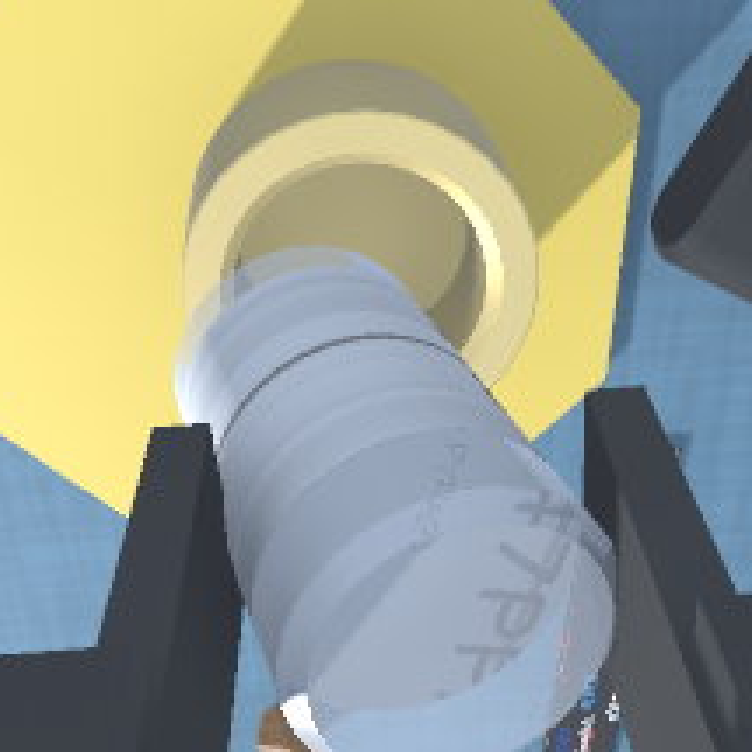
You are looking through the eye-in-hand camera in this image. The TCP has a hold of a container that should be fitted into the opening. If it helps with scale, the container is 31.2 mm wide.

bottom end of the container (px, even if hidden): (300,363)
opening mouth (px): (362,294)
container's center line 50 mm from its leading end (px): (435,607)
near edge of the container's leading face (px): (286,258)
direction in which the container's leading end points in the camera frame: [-0.30, -0.55, 0.78]
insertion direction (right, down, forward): [-0.09, -0.61, 0.79]
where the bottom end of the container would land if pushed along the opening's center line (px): (294,256)
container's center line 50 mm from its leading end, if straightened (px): (314,638)

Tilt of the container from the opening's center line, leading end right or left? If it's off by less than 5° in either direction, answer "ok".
left

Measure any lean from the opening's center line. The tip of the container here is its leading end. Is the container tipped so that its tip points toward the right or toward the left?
Its tip points toward the left.

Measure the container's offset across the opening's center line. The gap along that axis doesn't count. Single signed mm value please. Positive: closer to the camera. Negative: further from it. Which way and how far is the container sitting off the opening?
7.0

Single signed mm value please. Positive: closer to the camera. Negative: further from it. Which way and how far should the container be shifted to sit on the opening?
-7.0
